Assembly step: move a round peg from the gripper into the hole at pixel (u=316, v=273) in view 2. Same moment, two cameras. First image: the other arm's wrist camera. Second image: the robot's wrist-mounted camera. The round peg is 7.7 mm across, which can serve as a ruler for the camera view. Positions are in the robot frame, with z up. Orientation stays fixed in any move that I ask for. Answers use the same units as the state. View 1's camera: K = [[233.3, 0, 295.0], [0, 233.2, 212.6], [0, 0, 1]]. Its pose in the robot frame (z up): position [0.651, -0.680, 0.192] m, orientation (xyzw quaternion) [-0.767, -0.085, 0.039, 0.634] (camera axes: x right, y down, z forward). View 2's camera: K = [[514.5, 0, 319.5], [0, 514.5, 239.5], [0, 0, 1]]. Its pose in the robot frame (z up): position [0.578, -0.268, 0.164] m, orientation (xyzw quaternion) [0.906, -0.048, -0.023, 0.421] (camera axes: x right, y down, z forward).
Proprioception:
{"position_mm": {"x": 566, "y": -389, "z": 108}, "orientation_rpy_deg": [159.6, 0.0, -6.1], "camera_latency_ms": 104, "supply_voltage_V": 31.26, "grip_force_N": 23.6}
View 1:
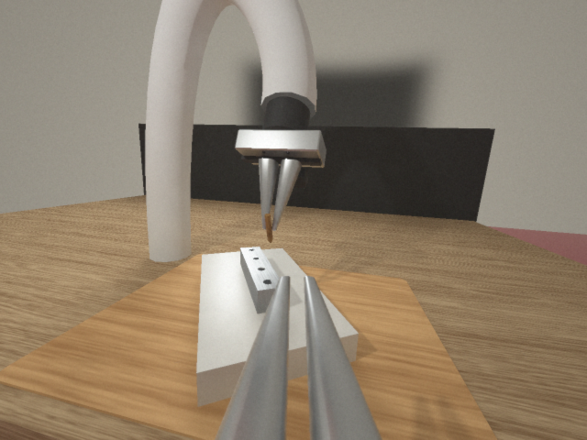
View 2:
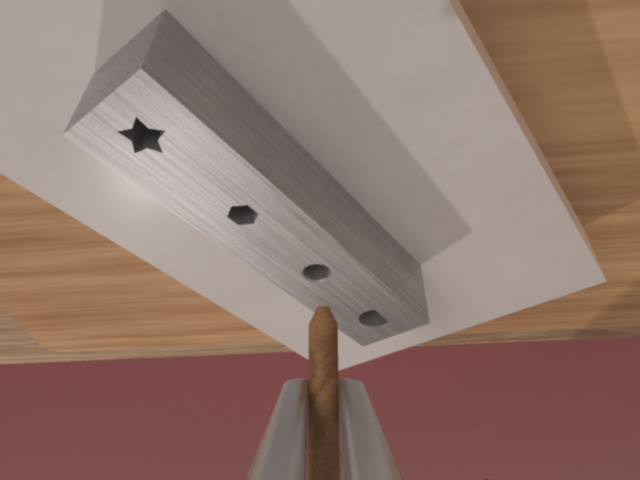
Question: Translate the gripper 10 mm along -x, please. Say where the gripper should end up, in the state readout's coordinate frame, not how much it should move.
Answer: {"x": 556, "y": -389, "z": 108}

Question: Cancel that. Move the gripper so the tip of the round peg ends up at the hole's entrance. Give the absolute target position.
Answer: {"x": 562, "y": -413, "z": 79}
